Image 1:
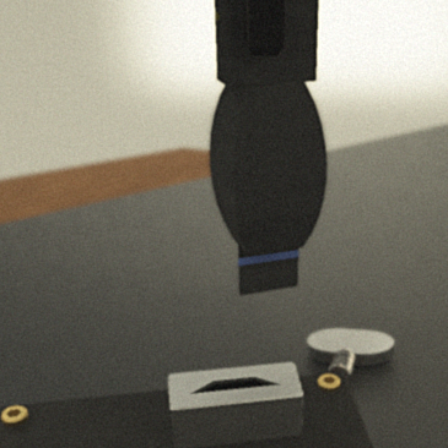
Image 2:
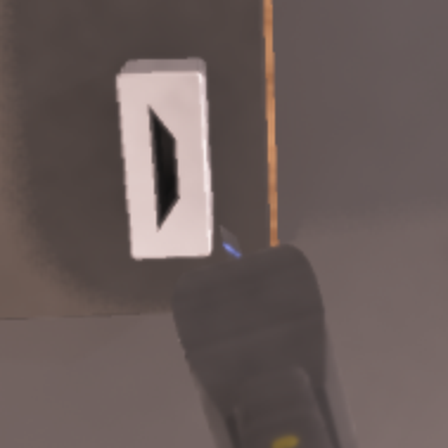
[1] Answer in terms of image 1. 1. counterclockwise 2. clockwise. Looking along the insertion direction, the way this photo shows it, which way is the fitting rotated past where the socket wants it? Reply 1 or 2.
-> 1

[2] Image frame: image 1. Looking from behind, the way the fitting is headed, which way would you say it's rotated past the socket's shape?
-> Counterclockwise.

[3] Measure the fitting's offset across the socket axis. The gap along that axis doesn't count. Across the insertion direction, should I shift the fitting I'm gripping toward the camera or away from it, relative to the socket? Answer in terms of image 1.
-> I should shift it toward the camera.

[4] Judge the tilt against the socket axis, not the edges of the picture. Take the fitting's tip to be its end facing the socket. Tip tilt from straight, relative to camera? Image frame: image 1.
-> 6° toward the camera.

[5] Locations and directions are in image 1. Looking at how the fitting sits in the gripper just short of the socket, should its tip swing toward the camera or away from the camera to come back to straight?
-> Its tip should swing 6° away from the camera.

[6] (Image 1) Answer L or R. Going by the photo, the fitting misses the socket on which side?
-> R
